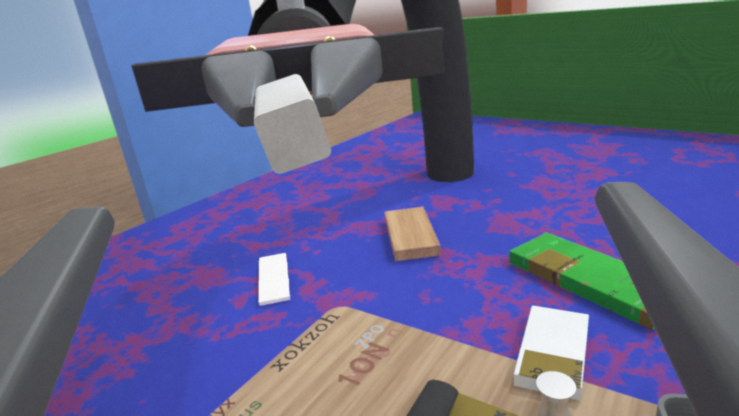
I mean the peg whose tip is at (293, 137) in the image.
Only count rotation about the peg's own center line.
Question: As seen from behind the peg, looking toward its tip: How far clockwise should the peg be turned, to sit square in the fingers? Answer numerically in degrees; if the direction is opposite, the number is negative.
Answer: -11
